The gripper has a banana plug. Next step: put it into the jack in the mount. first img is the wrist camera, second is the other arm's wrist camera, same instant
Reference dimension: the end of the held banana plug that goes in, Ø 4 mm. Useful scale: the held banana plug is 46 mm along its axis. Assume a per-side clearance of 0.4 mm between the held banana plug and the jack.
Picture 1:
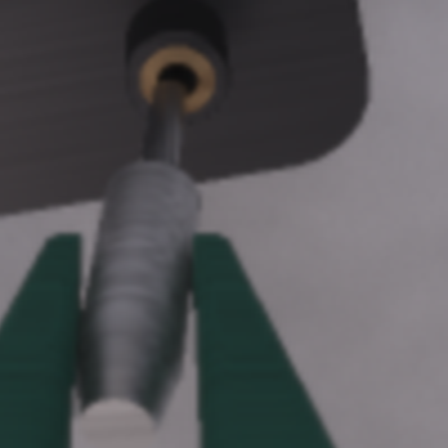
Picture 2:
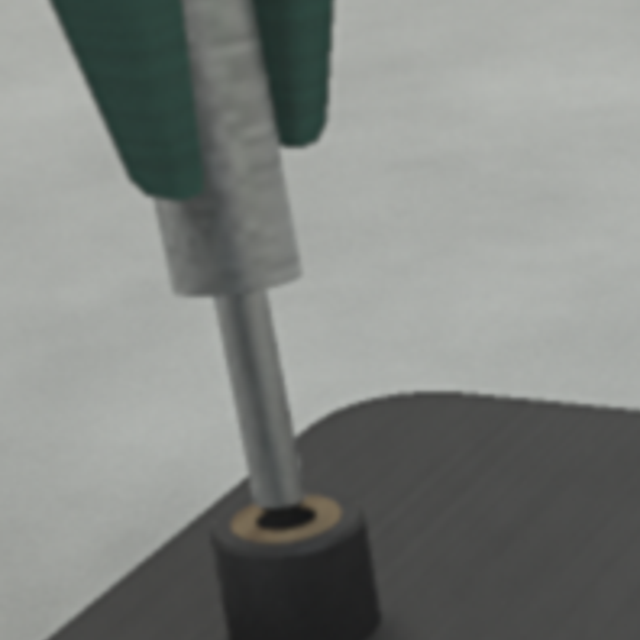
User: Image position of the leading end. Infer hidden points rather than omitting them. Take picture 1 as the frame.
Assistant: [169, 91]
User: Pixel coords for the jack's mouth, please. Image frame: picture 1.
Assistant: [177, 80]
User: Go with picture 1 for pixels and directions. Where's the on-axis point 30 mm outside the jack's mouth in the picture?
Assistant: [183, 241]
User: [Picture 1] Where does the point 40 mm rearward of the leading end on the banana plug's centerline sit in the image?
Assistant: [126, 371]
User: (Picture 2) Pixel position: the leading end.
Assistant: [282, 507]
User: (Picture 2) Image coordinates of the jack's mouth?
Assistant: [286, 518]
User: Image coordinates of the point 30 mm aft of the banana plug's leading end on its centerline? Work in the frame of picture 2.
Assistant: [206, 124]
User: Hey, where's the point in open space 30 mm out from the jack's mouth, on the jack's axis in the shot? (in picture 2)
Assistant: [221, 147]
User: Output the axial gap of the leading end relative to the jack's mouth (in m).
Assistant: 0.000 m
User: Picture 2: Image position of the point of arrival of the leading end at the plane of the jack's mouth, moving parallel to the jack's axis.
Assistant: [282, 511]
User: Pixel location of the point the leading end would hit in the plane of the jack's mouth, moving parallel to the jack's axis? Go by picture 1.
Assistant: [169, 89]
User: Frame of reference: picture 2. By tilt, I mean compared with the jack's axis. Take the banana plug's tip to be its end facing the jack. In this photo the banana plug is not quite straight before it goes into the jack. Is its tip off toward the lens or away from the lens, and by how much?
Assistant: Toward the lens, 9°
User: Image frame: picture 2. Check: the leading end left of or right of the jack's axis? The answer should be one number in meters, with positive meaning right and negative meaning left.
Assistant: 0.000
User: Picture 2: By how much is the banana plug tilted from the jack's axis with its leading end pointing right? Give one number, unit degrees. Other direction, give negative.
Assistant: +1
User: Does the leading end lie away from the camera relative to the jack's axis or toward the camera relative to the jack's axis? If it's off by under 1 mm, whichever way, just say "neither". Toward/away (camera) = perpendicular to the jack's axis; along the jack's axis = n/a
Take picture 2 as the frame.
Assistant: away
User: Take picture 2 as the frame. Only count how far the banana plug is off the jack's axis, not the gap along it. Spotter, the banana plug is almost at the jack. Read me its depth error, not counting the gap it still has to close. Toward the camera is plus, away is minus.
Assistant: -1 mm
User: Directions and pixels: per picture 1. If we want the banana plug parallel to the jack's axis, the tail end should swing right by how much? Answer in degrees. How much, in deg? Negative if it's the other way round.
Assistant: +6
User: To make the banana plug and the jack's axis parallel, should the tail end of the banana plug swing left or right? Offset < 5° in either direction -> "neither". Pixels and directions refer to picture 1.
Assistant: right
